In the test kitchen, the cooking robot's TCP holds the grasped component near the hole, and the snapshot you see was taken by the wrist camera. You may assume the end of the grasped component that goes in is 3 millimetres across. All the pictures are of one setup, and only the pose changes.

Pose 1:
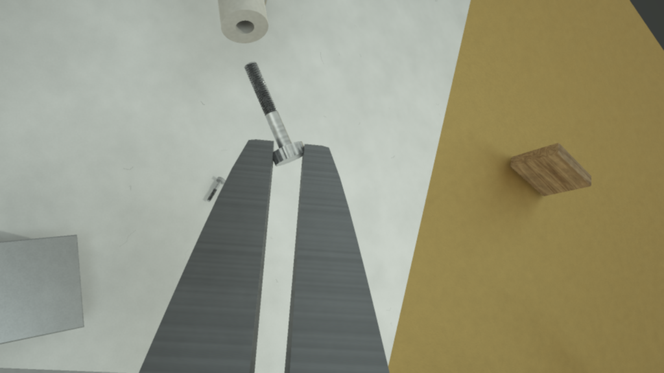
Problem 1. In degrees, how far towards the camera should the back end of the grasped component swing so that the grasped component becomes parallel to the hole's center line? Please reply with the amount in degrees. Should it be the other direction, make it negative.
16
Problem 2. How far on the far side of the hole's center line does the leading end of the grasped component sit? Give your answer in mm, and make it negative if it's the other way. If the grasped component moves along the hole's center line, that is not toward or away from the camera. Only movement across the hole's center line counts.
6.9
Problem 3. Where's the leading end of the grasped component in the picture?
(250, 64)
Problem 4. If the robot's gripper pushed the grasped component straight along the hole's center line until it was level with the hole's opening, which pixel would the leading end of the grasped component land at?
(248, 49)

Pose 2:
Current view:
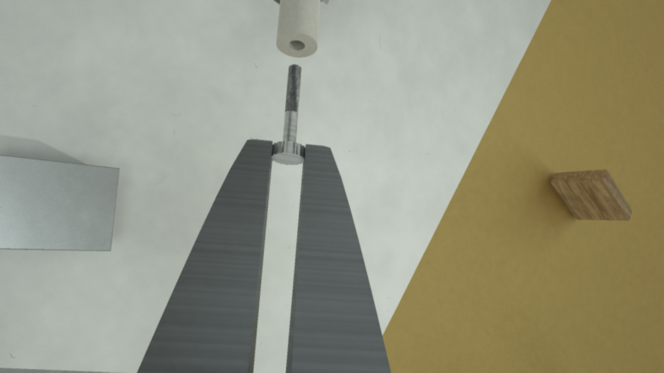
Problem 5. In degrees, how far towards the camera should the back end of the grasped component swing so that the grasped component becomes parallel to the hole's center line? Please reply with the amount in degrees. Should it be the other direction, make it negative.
0
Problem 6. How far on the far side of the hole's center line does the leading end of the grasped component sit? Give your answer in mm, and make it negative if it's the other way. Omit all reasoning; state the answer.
0.0
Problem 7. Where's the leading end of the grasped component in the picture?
(295, 67)
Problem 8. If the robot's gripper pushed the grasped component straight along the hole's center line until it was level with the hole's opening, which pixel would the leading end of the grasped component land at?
(296, 45)

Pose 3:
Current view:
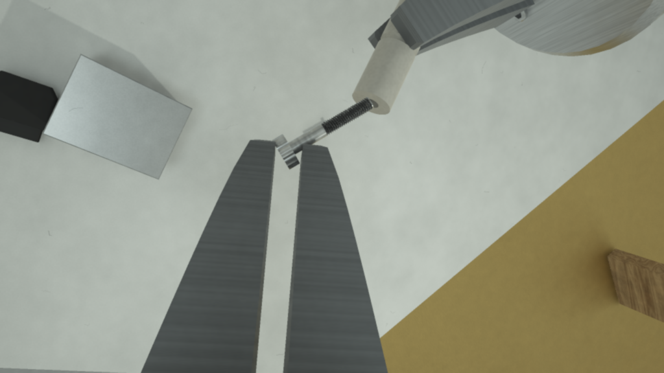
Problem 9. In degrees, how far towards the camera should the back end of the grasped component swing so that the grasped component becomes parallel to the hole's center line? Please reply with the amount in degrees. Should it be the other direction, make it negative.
9
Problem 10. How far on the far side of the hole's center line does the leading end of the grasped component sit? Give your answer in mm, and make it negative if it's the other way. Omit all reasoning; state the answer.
-6.2
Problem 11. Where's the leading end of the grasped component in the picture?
(370, 102)
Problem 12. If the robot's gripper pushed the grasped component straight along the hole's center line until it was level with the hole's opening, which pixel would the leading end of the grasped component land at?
(375, 91)

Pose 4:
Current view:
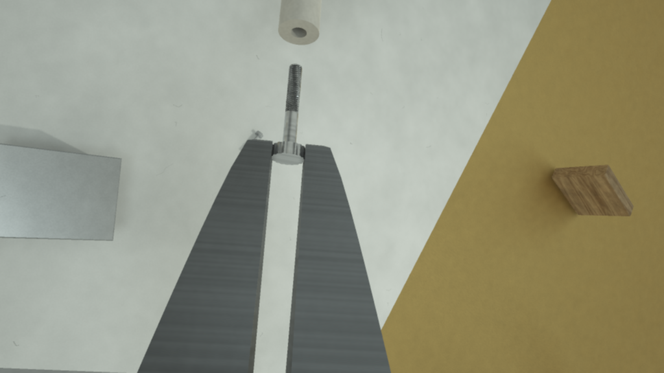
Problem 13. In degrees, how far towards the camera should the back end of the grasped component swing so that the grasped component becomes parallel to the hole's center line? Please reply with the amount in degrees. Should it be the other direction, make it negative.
0
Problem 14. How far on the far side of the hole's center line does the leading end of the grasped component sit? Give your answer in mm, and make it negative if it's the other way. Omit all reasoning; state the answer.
0.0
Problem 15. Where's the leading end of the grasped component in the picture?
(295, 67)
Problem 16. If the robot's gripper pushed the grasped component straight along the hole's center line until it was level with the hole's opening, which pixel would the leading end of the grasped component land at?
(298, 32)

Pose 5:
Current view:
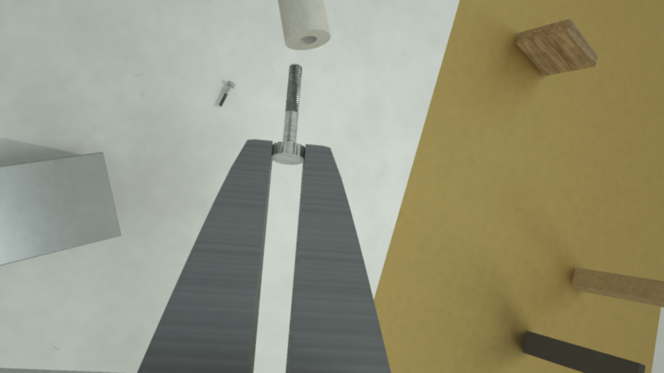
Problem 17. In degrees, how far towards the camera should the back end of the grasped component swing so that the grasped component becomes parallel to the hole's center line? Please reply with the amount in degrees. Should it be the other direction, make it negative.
-12
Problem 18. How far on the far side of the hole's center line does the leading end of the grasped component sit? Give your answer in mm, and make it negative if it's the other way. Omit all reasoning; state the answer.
8.9
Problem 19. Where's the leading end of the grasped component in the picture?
(295, 67)
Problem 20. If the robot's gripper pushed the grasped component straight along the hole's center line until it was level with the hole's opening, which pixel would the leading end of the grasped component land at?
(294, 59)

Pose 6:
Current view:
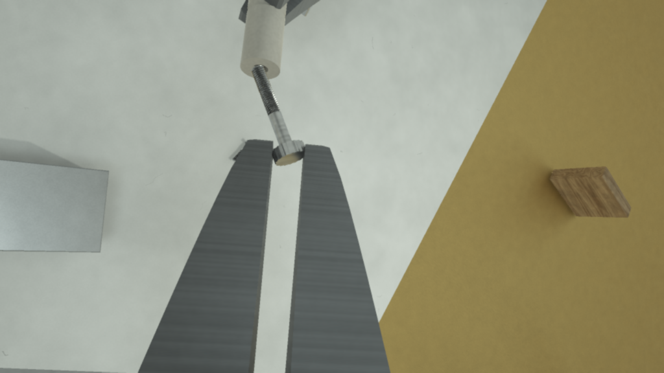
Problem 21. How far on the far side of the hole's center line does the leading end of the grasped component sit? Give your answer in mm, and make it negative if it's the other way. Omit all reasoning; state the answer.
-6.8
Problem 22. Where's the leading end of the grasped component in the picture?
(257, 68)
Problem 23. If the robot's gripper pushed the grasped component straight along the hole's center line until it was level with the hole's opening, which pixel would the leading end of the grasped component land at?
(259, 52)

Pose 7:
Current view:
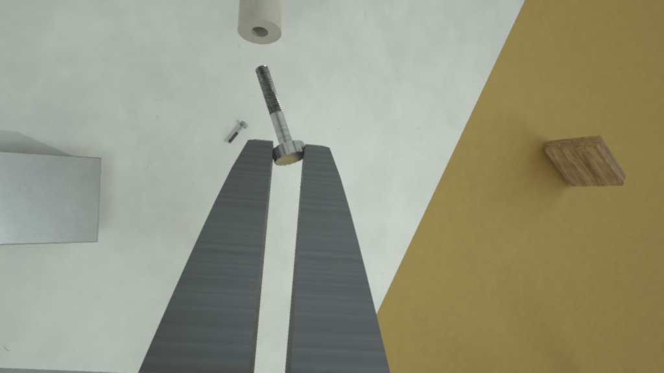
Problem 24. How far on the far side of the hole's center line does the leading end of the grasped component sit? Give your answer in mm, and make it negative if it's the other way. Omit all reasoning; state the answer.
3.6
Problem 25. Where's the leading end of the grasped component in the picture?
(261, 68)
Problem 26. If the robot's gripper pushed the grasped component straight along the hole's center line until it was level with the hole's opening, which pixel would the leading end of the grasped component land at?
(262, 41)

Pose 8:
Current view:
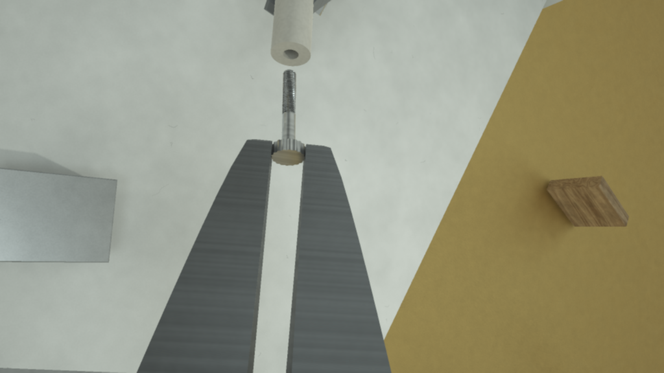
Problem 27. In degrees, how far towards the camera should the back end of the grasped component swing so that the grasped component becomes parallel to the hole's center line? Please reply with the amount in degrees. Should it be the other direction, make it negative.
-6
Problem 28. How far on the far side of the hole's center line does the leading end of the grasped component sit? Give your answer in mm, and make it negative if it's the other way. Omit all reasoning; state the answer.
-1.0
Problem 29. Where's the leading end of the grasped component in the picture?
(289, 73)
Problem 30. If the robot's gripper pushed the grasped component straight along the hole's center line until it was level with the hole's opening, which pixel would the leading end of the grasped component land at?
(291, 51)
